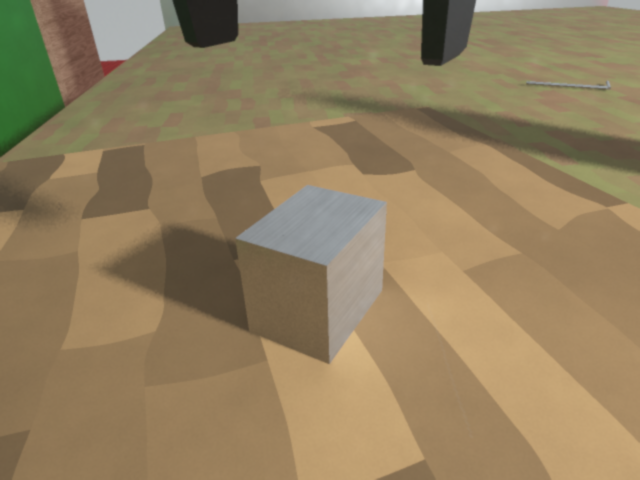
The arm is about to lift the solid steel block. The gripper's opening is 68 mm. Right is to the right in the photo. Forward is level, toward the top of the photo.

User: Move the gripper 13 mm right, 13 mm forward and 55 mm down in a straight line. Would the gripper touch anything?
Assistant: No.
